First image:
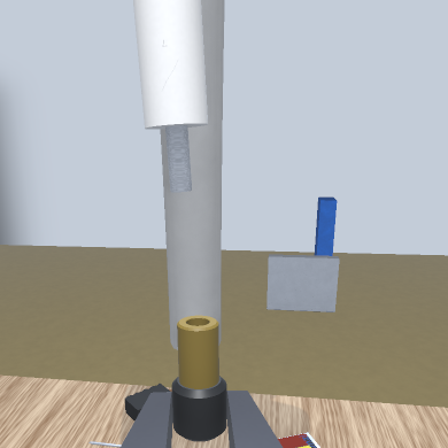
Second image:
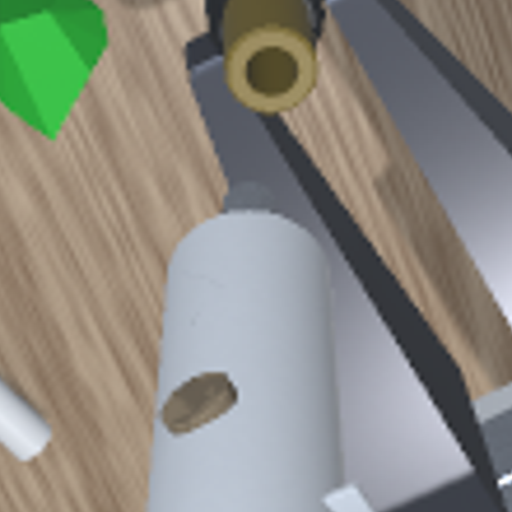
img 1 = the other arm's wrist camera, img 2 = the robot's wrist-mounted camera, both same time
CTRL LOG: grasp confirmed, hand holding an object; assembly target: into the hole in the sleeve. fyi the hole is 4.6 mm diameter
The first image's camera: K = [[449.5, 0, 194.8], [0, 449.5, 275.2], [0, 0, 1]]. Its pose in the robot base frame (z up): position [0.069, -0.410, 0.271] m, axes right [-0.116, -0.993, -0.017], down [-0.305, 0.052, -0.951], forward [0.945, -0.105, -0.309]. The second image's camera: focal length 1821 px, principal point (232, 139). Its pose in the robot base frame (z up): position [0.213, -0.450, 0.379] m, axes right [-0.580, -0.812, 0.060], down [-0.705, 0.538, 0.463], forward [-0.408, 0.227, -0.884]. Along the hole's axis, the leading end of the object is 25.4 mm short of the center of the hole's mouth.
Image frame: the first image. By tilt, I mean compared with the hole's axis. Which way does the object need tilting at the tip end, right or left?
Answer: Left
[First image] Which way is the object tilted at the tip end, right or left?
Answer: Right
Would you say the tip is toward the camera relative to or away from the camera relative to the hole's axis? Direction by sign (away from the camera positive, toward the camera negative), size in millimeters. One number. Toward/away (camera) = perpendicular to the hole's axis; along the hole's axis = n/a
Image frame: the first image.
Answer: 1.1
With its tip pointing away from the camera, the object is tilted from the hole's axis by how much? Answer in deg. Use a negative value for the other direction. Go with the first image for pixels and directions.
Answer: 0.6
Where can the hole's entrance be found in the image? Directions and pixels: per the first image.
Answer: (197, 321)
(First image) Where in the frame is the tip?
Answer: (181, 191)
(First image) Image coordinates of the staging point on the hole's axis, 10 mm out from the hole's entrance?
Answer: (196, 272)
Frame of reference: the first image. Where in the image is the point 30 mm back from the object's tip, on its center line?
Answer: (167, 12)
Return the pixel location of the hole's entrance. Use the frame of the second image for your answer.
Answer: (271, 71)
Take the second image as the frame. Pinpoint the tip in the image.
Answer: (249, 204)
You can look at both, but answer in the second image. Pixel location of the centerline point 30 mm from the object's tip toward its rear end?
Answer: (247, 439)
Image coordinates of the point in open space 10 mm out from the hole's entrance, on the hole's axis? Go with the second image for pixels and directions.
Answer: (277, 117)
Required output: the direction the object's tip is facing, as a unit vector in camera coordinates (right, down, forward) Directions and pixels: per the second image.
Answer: [0.01, -0.44, 0.90]
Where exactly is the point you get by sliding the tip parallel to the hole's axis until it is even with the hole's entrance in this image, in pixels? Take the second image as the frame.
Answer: (240, 75)
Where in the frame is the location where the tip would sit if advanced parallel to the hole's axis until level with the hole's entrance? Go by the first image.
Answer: (184, 320)
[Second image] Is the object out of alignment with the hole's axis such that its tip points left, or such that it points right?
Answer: Right
